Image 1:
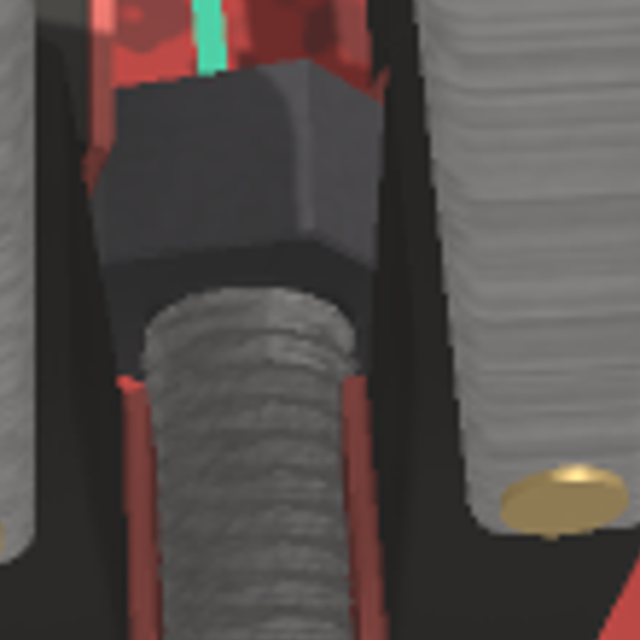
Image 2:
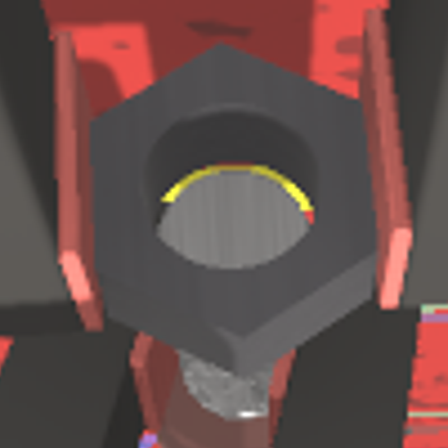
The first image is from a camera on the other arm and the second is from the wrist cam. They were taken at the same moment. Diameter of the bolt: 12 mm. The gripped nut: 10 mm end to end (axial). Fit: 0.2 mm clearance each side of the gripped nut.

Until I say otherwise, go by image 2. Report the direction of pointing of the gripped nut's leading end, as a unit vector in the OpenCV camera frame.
[0.03, 0.40, 0.92]
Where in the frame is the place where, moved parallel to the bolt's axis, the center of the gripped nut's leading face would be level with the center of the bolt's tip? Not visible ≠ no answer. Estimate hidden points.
[234, 239]
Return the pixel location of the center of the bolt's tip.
[234, 238]
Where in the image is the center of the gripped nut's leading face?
[234, 238]
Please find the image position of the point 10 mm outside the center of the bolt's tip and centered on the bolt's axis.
[230, 185]
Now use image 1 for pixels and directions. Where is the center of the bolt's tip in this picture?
[248, 332]
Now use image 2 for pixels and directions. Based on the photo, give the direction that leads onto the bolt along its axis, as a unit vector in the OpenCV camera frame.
[0.03, 0.40, 0.92]
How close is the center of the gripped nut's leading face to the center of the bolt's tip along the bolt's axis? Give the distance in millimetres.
0.2 mm
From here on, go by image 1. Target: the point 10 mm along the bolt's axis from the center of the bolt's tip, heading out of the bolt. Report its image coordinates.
[244, 172]
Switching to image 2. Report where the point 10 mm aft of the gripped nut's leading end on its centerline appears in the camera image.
[231, 185]
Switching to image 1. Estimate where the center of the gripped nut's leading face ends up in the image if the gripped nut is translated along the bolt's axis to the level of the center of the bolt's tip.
[249, 331]
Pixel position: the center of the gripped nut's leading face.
[249, 328]
